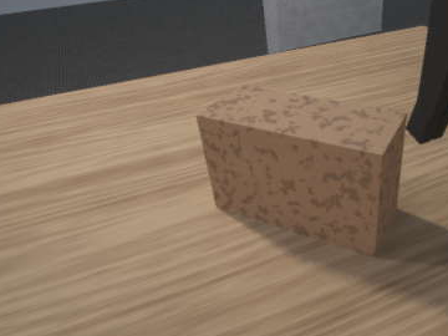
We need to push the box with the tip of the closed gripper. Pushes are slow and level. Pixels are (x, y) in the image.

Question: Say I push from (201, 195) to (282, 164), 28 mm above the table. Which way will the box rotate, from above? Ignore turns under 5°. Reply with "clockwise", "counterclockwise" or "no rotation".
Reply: clockwise
